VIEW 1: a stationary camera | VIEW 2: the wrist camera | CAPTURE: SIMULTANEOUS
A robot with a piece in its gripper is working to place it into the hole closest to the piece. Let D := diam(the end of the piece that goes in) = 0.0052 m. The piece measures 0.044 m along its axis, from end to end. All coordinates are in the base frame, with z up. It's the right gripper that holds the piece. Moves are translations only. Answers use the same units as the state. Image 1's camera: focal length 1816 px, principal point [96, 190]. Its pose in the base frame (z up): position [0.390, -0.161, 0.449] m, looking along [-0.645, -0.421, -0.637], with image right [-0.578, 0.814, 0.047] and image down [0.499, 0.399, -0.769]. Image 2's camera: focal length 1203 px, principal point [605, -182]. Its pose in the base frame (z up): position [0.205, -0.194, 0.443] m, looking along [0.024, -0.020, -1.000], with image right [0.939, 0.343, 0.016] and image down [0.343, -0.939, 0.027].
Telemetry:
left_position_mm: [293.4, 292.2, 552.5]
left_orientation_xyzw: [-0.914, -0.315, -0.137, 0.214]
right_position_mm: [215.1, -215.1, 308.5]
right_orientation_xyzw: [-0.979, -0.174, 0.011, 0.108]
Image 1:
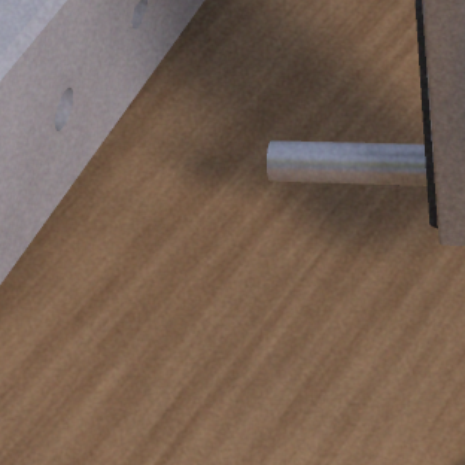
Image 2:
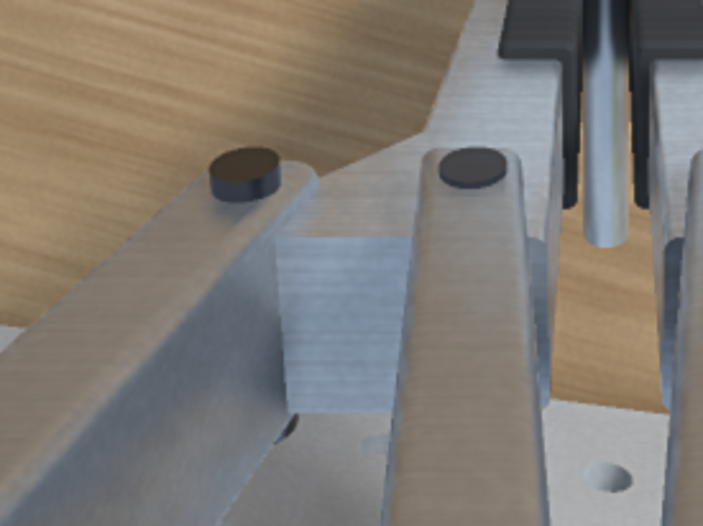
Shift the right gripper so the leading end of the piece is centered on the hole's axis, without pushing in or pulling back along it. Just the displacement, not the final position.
[4.1, 0.9, 1.7]

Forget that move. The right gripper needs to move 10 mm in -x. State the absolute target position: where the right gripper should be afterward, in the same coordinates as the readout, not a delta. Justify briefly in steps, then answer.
Now at [215.1, -215.1, 308.5]
Move by [-10.0, 0.0, 0.0]
x: 215.1 - 10.0 = 205.1
y: -215.1 + 0.0 = -215.1
z: 308.5 + 0.0 = 308.5
Answer: [205.1, -215.1, 308.5]
